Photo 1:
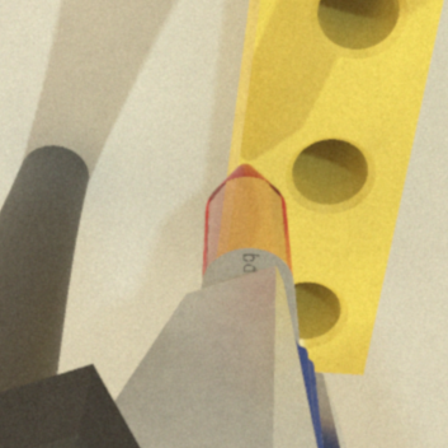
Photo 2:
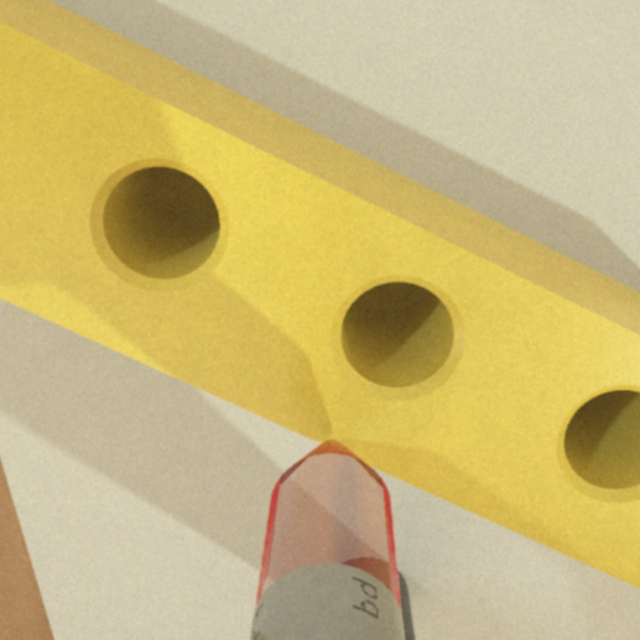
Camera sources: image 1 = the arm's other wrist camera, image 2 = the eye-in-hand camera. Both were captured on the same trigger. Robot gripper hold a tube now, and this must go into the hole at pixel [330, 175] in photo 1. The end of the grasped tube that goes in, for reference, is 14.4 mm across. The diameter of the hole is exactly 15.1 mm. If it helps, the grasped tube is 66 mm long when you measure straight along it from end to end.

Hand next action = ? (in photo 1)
Shift the tube 16.3 mm to the right and 4.9 mm further from the camera. Then guide it straight in.
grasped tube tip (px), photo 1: (245, 171)
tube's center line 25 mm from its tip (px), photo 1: (247, 255)
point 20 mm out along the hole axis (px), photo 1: (342, 239)
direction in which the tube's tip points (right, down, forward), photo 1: [-0.05, -0.38, 0.92]
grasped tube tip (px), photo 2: (331, 451)
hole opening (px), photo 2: (397, 339)
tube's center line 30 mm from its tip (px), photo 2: (328, 609)
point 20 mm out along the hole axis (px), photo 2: (409, 411)
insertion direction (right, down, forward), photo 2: [0.00, -0.24, 0.97]
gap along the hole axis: 3.0 mm
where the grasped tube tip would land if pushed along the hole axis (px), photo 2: (332, 439)
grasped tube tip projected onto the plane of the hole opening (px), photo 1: (245, 163)
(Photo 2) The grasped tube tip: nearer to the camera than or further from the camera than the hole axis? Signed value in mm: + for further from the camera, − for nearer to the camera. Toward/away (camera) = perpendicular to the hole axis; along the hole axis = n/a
+14.1
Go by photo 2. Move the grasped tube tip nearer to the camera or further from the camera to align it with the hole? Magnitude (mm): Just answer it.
nearer, 14.1 mm
